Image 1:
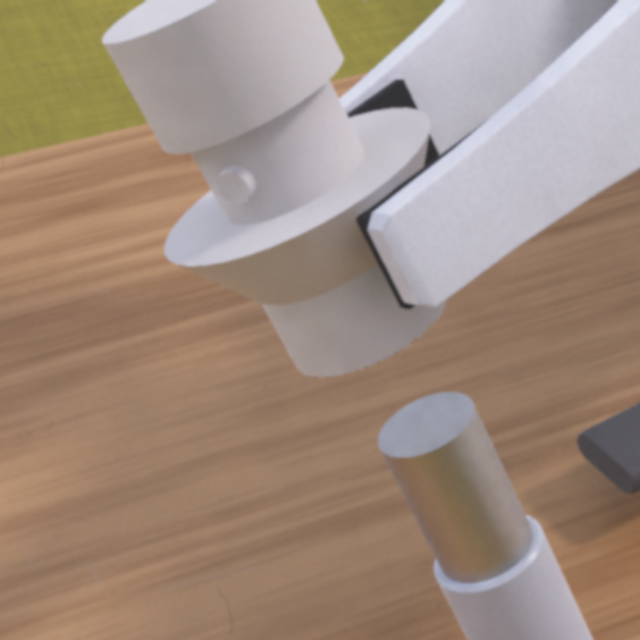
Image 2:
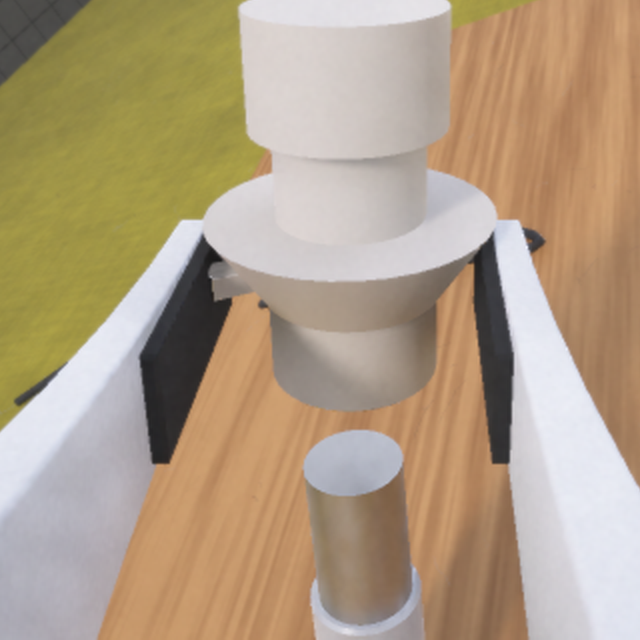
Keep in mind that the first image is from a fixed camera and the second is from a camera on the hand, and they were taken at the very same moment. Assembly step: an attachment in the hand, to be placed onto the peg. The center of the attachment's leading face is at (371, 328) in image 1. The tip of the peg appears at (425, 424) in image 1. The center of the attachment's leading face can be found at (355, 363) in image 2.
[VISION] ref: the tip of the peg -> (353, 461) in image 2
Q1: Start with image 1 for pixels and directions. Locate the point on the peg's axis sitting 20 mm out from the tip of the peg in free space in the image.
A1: (373, 316)
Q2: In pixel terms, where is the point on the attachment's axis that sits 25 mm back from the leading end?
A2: (295, 182)
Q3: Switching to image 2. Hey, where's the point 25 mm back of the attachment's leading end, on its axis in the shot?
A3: (351, 211)
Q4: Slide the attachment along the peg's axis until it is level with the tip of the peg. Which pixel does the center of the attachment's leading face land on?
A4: (364, 459)
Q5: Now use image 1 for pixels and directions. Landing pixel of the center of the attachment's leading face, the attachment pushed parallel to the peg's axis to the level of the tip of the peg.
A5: (417, 422)
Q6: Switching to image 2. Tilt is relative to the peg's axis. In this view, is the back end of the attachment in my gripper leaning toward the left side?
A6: No
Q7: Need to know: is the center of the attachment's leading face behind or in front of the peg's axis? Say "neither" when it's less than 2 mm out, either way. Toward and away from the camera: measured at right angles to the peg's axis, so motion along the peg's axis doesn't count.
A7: neither
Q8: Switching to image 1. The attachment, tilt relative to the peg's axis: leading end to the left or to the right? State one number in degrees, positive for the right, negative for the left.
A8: +1
